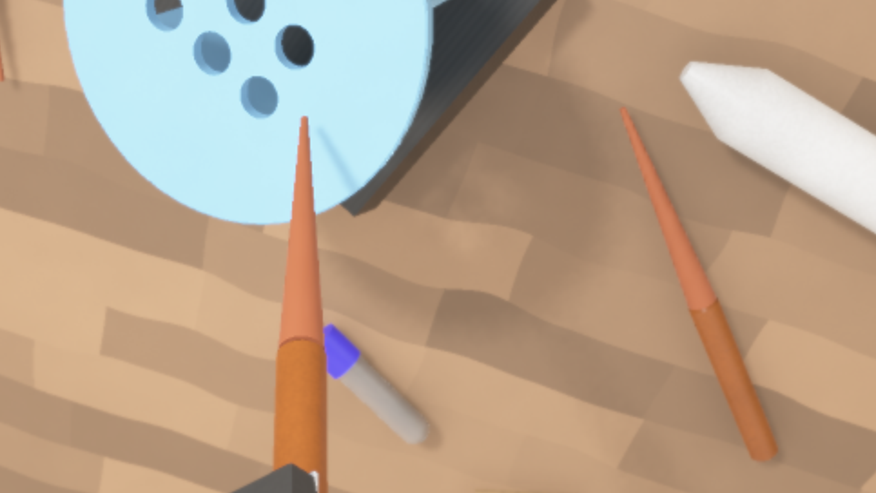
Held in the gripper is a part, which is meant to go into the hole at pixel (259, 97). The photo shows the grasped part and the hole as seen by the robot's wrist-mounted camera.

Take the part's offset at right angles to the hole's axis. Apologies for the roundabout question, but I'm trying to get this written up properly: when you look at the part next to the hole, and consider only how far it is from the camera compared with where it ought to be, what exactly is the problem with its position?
It's too close to the camera
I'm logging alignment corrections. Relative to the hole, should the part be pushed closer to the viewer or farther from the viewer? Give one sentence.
It should be pushed farther from the viewer.
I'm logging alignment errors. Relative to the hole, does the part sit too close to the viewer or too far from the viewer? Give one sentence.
It sits too close to the viewer.
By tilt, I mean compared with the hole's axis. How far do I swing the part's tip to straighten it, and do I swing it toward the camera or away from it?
3°, toward the camera
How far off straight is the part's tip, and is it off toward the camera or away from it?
3°, away from the camera
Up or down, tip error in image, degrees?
Up 30°
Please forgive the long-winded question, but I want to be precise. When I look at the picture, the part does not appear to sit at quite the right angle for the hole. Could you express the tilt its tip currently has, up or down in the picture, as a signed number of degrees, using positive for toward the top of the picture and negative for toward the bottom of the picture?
+30°
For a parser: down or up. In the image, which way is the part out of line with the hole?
down
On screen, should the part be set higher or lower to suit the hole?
higher
